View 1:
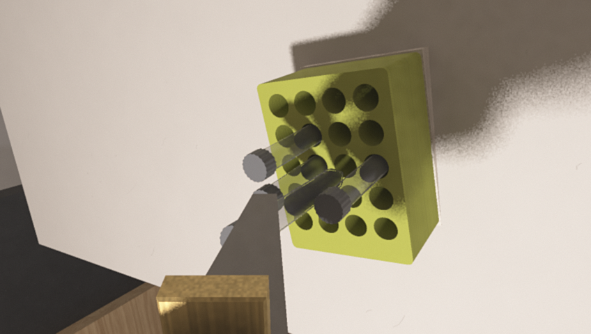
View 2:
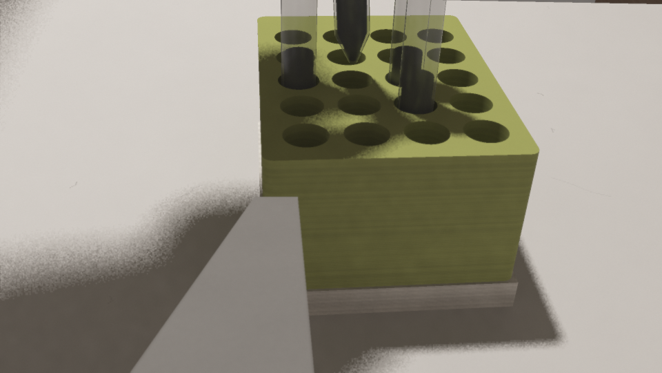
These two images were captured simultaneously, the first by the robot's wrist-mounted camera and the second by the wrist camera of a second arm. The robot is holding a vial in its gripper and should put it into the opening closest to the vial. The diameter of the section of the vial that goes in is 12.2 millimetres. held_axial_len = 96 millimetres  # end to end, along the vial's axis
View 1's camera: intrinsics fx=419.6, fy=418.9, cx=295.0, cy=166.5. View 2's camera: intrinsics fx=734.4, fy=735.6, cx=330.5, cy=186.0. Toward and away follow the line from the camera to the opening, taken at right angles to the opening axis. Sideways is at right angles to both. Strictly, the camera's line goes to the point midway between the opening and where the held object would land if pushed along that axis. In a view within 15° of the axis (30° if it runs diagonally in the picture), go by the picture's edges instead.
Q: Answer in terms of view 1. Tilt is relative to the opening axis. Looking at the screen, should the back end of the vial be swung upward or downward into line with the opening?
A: downward
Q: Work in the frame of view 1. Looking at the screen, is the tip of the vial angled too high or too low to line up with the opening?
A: Too low
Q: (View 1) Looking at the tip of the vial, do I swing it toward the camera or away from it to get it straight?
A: Toward
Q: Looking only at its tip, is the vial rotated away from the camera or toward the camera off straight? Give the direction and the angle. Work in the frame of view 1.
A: Away from the camera, 7.1°
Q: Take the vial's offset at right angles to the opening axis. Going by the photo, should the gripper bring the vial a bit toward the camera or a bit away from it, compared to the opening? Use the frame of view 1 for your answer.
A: A bit toward the camera, 1 mm.
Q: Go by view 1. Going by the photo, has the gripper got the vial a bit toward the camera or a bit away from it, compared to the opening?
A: A bit away from the camera, 1 mm.
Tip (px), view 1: x=340, y=173
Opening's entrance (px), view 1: x=345, y=166
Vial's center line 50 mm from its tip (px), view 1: x=296, y=203
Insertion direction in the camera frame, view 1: [0.55, -0.36, 0.75]
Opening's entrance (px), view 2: x=352, y=79
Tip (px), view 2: x=352, y=61
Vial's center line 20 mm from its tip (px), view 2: x=351, y=9
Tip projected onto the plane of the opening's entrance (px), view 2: x=352, y=76
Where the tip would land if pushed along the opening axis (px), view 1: x=345, y=169
